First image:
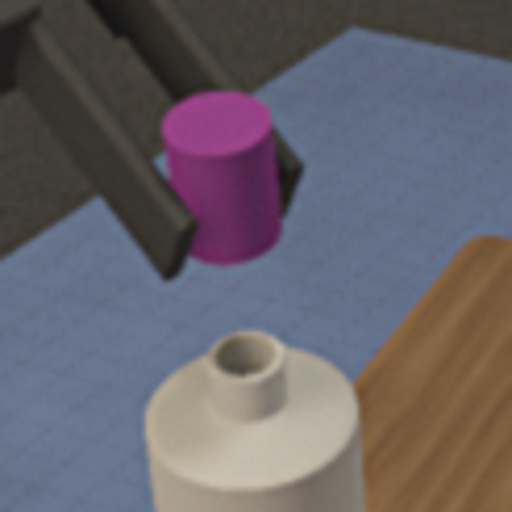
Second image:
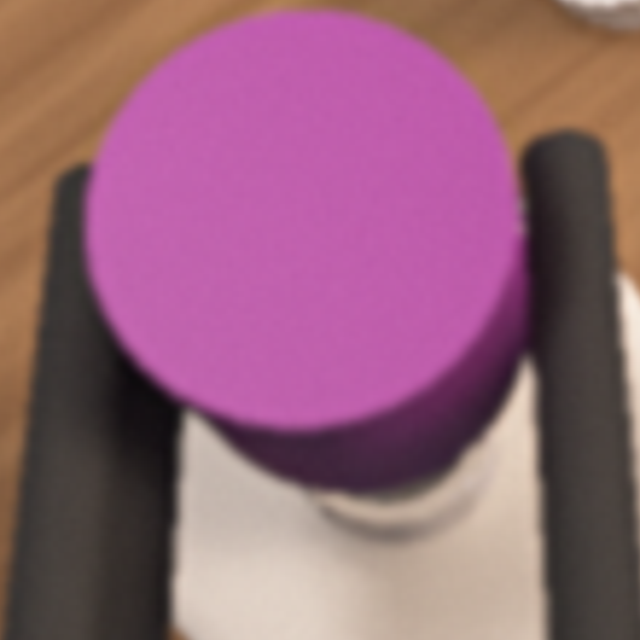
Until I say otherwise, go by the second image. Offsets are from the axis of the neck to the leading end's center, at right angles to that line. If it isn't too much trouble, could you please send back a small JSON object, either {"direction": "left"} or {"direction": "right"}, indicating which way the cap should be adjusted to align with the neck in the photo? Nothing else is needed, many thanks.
{"direction": "left"}
